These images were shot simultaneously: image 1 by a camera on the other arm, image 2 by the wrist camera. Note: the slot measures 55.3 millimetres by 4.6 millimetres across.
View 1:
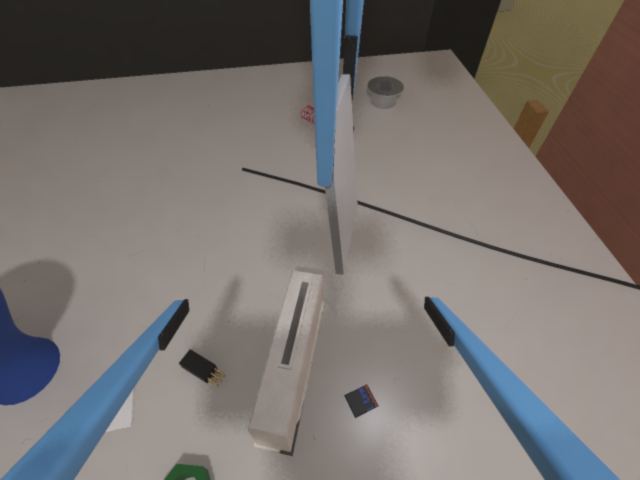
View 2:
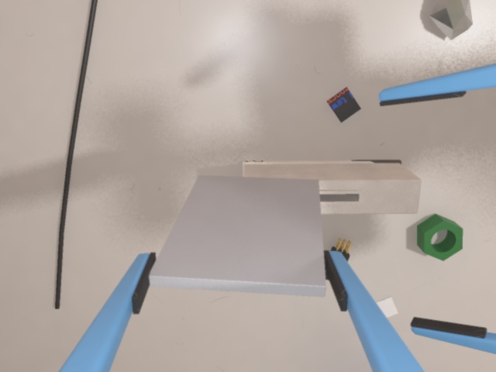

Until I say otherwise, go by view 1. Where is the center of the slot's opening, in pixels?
x=295, y=320
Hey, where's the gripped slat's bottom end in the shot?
x=347, y=237
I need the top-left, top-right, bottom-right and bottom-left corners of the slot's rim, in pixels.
x=301, y=281, x=308, y=282, x=288, y=365, x=280, y=363
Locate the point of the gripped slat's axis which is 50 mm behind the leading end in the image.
x=340, y=158
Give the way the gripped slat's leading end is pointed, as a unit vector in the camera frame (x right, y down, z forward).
[0.12, 0.72, 0.68]
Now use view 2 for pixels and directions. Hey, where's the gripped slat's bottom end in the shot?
x=257, y=181
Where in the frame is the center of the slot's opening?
x=310, y=198
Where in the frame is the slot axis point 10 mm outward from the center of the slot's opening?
x=313, y=203
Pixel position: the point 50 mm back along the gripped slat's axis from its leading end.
x=245, y=239
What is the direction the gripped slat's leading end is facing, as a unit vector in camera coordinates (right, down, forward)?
[0.11, -0.43, 0.90]
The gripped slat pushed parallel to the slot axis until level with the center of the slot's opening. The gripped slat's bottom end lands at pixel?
x=254, y=157
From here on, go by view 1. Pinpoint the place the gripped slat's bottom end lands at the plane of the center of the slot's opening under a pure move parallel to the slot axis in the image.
x=343, y=282
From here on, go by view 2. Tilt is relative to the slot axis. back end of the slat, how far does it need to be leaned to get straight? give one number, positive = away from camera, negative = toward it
-5.5°
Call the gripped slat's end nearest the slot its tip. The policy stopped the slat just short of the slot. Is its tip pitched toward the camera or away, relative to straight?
Its tip is pitched toward the camera.
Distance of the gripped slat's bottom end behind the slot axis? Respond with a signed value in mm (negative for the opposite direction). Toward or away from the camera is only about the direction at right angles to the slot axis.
-33.0
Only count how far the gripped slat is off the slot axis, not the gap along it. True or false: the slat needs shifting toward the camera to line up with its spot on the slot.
False
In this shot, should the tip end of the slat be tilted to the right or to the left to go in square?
It should be tilted to the left.
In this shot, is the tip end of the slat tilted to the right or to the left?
It's tilted to the right.
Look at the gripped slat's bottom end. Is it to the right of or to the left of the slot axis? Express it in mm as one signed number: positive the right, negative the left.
-22.7
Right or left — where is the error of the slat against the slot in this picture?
Left
